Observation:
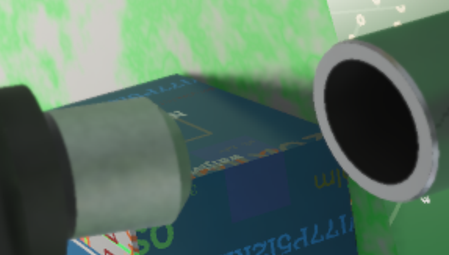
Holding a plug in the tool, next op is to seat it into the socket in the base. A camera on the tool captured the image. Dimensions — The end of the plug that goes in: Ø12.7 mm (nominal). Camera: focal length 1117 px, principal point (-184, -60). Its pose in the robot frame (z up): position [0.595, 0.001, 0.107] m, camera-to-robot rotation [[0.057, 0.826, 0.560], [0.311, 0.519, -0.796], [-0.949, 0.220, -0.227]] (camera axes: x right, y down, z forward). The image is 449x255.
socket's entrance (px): (369, 121)
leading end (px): (172, 157)
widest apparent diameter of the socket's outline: 136 px
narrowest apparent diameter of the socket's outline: 80 px
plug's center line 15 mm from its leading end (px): (27, 179)
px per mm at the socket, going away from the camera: 6.3
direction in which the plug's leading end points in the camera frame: [0.99, -0.13, 0.07]
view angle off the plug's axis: 70 degrees
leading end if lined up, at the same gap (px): (197, 174)
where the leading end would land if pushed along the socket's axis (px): (339, 106)
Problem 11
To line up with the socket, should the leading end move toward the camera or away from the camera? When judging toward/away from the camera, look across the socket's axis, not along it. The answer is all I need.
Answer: toward
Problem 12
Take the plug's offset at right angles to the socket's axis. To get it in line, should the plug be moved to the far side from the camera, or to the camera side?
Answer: To the camera side, 3.6 mm.
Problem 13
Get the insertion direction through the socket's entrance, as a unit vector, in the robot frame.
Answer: [0.00, 0.00, -1.00]
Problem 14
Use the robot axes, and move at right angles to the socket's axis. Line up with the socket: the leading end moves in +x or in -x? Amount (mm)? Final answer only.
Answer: -x, 1.4 mm
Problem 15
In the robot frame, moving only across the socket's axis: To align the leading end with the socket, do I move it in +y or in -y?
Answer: +y
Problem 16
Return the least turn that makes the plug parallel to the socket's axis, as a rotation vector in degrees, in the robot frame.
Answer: [-10, -1, 0]
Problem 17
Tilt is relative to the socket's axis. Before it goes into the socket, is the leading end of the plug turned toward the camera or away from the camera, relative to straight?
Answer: toward
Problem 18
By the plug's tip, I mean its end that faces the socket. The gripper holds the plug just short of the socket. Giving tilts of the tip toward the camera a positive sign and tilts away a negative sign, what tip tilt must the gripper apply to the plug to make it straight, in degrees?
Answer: -7°
